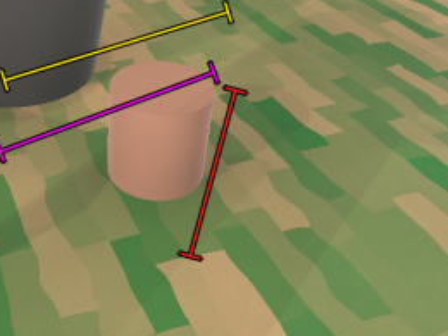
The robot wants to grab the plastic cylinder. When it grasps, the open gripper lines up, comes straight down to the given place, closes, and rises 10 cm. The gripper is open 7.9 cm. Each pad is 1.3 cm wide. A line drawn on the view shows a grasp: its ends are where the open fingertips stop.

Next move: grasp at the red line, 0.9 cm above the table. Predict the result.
A finger catches its edge, and pushes it aside.
